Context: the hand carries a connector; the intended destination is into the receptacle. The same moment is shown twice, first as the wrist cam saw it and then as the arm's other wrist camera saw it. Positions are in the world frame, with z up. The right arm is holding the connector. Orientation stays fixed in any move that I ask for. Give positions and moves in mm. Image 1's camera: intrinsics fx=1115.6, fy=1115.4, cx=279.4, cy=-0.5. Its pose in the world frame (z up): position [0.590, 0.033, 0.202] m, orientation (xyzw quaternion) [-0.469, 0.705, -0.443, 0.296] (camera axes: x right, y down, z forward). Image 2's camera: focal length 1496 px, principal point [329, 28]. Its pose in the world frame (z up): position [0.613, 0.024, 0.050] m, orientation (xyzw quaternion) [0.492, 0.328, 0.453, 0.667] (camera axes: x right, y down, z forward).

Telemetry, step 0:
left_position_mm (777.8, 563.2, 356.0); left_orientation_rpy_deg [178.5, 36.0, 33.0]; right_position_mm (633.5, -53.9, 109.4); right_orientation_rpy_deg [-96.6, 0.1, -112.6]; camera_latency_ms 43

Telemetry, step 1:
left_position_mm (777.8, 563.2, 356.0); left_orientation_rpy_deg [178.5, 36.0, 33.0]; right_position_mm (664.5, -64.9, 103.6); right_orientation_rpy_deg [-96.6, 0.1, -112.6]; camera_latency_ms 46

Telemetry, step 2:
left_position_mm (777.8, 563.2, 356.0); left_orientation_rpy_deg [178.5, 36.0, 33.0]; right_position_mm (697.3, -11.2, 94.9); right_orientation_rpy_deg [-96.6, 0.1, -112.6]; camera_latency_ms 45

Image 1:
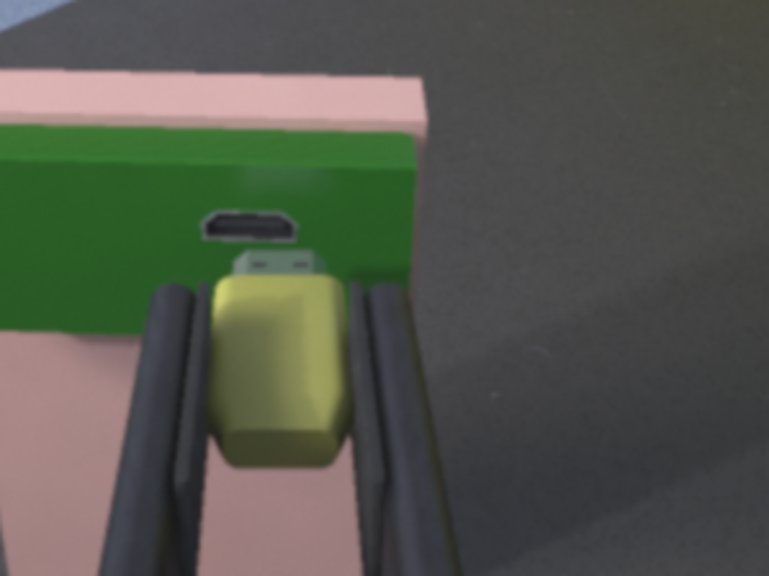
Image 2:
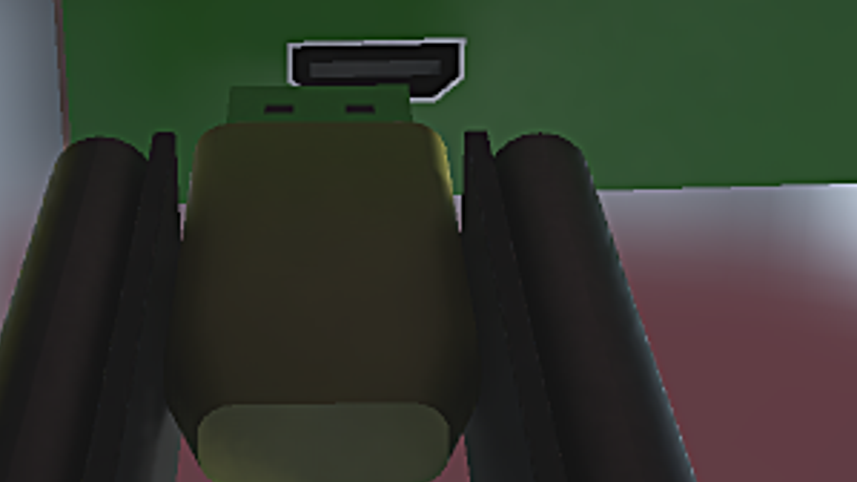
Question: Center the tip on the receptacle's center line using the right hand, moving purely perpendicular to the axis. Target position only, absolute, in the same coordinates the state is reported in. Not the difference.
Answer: (699.6, -6.4, 94.9)

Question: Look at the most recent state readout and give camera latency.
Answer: 45 ms

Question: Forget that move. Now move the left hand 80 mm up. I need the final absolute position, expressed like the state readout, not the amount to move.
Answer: (777.8, 563.2, 436.0)
